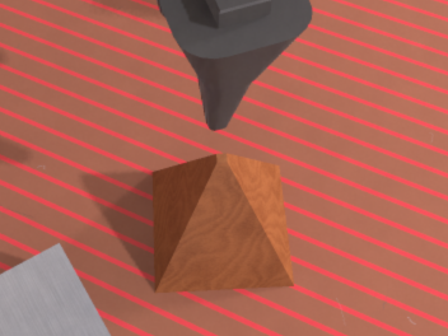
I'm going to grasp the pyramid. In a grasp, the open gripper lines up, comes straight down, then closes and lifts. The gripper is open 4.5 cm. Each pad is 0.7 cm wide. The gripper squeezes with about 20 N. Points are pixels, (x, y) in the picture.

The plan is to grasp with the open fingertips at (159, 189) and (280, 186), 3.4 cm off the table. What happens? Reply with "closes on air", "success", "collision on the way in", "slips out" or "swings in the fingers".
success
